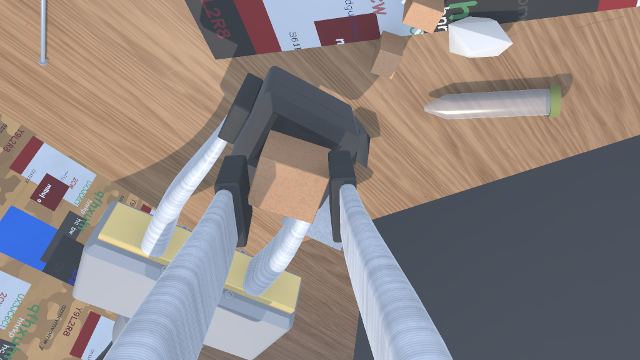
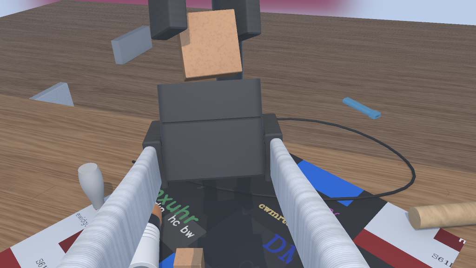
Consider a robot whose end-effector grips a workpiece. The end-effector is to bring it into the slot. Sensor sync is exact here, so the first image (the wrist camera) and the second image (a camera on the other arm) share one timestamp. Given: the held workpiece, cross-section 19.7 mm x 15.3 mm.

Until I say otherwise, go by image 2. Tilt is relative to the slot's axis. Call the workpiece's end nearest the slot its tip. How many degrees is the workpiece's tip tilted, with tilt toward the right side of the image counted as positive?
4°
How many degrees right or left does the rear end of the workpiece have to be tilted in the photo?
4° right.
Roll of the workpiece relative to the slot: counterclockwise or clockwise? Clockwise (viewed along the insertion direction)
counterclockwise
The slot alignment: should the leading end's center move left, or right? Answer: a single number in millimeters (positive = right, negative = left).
-0.5
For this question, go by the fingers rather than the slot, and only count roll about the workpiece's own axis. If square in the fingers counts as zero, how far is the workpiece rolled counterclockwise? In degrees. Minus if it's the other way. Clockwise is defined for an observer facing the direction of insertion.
-20
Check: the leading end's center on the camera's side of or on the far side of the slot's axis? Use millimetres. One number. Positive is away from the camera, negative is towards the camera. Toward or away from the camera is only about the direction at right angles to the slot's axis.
-0.8
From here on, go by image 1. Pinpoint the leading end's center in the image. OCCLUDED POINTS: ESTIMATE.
[293, 160]
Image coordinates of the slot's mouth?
[293, 154]
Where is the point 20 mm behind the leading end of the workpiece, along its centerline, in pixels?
[287, 189]
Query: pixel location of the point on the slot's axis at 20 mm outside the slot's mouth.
[292, 183]
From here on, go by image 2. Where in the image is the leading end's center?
[211, 76]
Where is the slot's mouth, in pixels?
[211, 84]
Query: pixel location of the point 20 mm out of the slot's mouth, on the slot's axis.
[207, 28]
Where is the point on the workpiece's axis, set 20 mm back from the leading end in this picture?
[204, 21]
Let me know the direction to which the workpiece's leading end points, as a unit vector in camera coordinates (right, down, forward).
[0.13, 0.99, 0.10]
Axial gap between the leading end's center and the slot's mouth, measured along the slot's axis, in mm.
2.5 mm
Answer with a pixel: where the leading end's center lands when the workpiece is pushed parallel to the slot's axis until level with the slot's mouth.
[212, 83]
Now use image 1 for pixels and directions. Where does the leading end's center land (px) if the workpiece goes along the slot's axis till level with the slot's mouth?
[293, 157]
